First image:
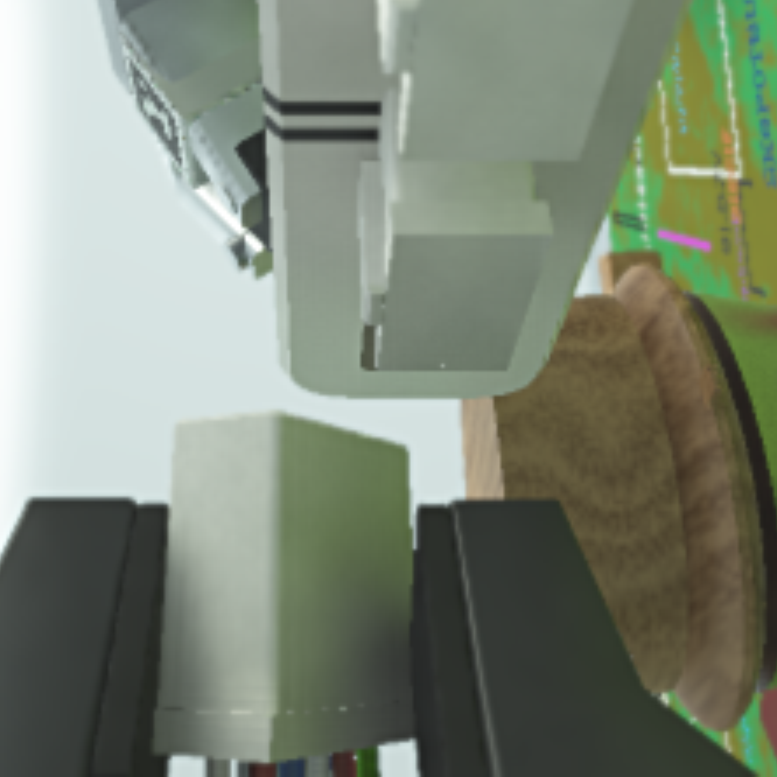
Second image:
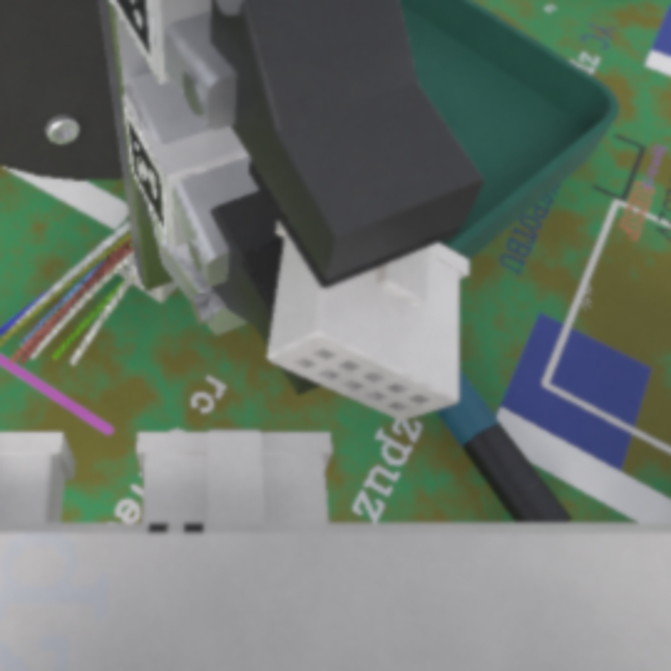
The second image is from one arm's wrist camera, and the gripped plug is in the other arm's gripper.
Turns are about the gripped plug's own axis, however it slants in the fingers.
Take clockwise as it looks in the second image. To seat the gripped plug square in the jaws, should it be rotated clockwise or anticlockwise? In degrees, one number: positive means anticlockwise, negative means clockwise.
31.5
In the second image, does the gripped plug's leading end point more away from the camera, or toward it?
toward
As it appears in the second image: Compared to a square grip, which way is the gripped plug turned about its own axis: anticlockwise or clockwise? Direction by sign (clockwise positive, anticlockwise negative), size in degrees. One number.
31.5
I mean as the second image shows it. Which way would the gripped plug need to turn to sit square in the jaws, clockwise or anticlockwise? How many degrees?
31.5° anticlockwise
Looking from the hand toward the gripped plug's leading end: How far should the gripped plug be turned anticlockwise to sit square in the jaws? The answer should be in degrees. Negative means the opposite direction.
-31.5
